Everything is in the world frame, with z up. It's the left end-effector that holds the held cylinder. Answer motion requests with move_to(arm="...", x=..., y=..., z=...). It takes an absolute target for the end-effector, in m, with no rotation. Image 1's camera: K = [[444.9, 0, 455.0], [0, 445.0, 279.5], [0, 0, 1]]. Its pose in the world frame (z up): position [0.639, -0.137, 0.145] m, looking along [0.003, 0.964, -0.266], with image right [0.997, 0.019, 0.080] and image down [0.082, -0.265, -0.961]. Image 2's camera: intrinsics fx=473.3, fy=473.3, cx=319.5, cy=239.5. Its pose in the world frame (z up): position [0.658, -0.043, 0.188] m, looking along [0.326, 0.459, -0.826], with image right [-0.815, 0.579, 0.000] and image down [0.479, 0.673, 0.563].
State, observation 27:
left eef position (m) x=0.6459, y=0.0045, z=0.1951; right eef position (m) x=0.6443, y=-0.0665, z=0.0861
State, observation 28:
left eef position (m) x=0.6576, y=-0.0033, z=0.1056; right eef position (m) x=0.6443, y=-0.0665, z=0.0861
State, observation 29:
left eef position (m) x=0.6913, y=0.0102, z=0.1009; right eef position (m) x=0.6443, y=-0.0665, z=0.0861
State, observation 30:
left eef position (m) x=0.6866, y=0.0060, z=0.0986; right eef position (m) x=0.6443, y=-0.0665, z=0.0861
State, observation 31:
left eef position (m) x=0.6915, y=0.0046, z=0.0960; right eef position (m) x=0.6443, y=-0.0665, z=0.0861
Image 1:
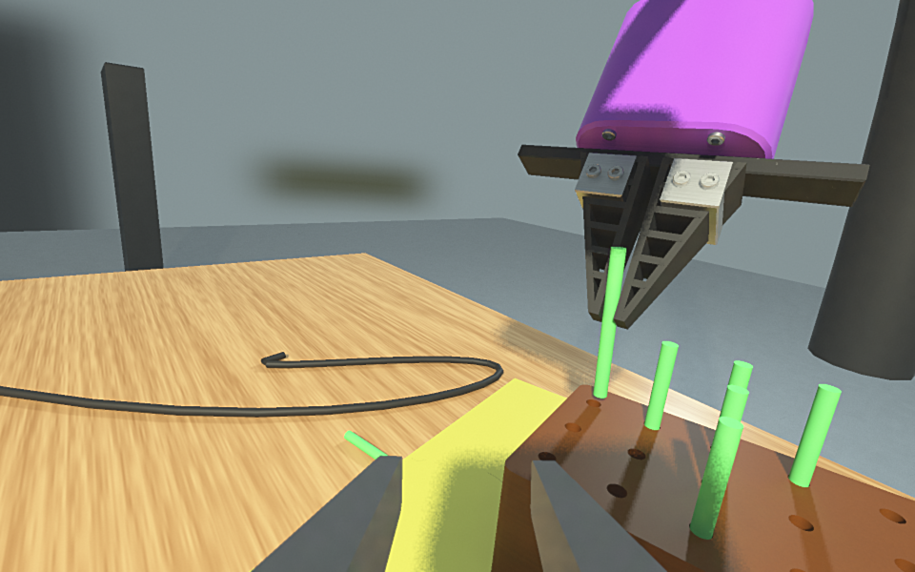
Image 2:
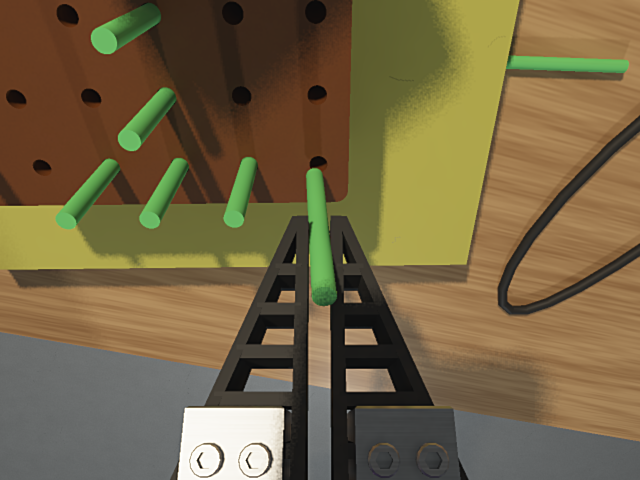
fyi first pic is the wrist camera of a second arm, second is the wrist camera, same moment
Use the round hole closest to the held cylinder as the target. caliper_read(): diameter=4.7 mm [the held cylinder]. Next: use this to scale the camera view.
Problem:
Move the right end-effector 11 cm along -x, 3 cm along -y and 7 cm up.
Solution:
move_to(arm="right", x=0.5343, y=-0.0965, z=0.1561)
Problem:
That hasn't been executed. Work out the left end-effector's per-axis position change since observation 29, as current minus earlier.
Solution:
x=0.0002, y=-0.0056, z=-0.0049
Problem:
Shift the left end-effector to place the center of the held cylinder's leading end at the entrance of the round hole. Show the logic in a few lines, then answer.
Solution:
Now at x=0.6915, y=0.0046, z=0.0960
Move by x=-0.0021, y=-0.0011, z=-0.0030
x: 0.6915 - 0.0021 = 0.6894
y: 0.0046 - 0.0011 = 0.0035
z: 0.0960 - 0.0030 = 0.0930
=> move_to(arm="left", x=0.6894, y=0.0035, z=0.0930)
